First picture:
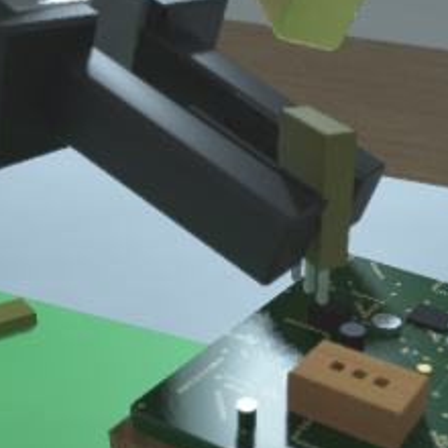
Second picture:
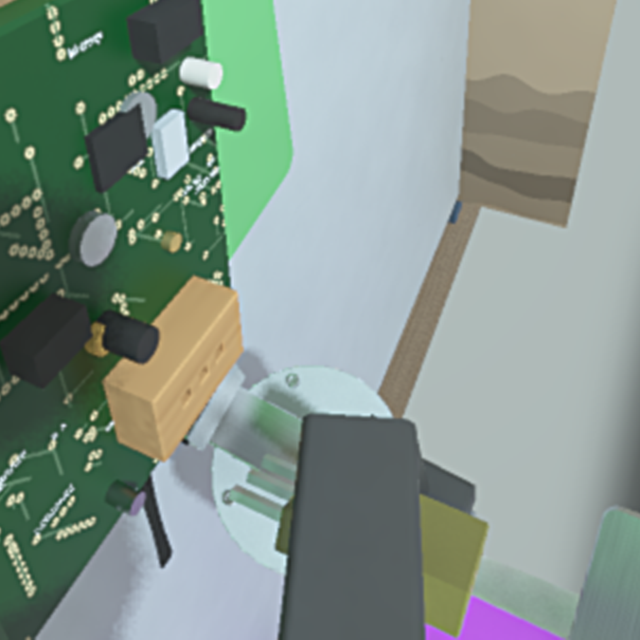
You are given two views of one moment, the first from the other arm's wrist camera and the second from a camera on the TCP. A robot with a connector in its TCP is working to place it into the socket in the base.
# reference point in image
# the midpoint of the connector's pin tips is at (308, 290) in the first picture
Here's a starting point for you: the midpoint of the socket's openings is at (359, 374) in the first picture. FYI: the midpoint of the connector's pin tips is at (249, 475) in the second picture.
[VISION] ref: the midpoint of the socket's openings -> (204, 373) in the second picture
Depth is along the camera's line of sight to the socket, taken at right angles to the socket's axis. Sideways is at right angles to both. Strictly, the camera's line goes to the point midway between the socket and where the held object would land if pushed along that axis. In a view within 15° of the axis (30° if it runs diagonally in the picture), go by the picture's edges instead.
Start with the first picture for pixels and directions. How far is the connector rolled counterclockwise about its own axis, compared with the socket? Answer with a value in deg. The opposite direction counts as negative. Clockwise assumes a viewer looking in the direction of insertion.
-29
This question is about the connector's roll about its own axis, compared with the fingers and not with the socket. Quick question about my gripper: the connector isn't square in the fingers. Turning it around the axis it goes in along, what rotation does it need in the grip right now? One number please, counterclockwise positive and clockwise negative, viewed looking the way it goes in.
29°
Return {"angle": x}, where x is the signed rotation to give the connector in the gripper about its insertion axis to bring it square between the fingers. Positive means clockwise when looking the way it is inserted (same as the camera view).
{"angle": -29}
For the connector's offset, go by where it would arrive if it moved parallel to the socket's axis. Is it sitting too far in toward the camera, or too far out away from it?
Too far out away from it
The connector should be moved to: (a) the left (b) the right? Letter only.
b
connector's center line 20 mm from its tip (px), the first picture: (313, 194)
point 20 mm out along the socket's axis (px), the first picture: (367, 288)
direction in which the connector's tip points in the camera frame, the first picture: [-0.08, 0.83, 0.55]
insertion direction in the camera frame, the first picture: [-0.08, 0.83, 0.55]
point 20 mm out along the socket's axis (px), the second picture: (312, 417)
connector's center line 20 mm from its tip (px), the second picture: (376, 532)
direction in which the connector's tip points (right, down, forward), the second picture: [-0.90, -0.22, 0.37]
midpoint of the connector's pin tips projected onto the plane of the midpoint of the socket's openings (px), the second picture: (161, 435)
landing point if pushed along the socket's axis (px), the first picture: (305, 355)
